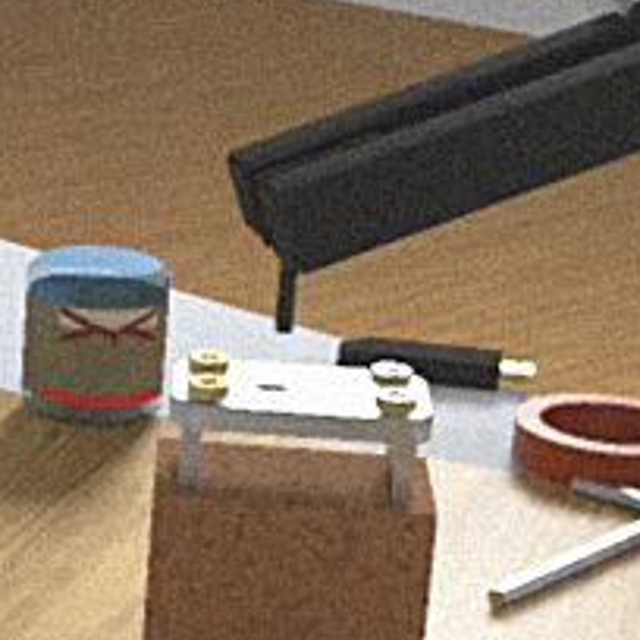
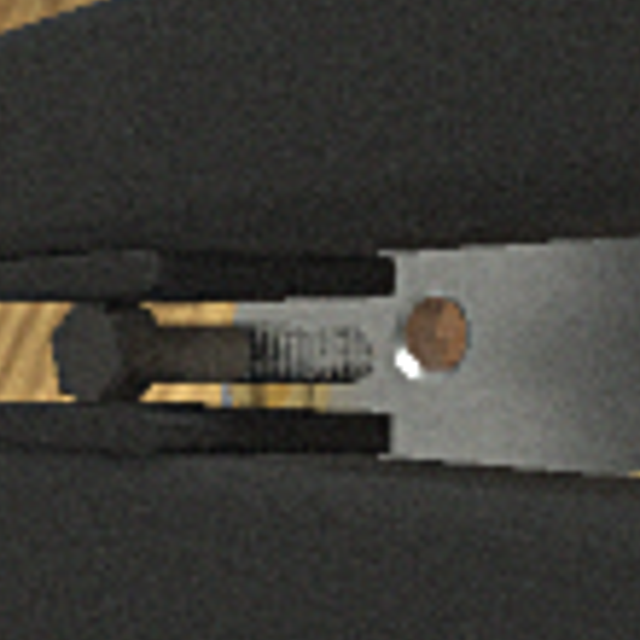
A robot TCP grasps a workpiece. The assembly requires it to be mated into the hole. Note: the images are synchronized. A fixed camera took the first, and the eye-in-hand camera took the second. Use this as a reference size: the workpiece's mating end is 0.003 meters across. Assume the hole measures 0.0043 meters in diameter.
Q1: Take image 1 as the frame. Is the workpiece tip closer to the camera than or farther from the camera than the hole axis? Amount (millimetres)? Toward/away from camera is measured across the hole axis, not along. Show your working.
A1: Image 1: tip at (283, 331), hole at (271, 387)
Image 2: tip at (353, 354), hole at (430, 335)
Let g be the gap along the axis, d the offset away from image 1's camera, and s the offset to the right in image 1
s ≈ 1.0 mm
In image 1 it looks 8.3 mm out along the axis: 0.96 g + 0.29 d = 8.3
In image 2 it looks 1.1 mm across the axis (down is positive): -0.96 d + 0.28 s = 1.1
Solving: g = 8.9 mm, d = -0.9 mm
Answer: closer, 0.9 mm

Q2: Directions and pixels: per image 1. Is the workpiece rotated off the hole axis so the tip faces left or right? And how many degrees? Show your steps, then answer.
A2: Tip at (283, 331)
10 mm back along its center line: (289, 265)
If it were straight, that would be at (289, 265)
The difference has a component of 0.0 px right
At about 6.91 px/mm, that's 0.0 / 6.91 = 0.0 mm
Its back end leans asin(0.0 / 10) = 0° that way
Answer: 0 degrees

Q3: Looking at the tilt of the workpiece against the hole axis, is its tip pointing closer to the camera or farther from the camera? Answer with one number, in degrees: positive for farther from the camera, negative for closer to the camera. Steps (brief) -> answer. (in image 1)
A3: If it were straight, the workpiece would be seen about 75° from end-on
It's seen about 75° from end-on
Its back end leans 75 - 75 = 0°
Answer: 0
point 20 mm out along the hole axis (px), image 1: (282, 256)
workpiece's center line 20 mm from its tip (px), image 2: (114, 352)
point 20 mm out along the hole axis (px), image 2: (218, 331)
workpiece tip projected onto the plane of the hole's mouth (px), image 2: (441, 355)
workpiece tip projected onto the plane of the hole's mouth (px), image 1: (278, 389)
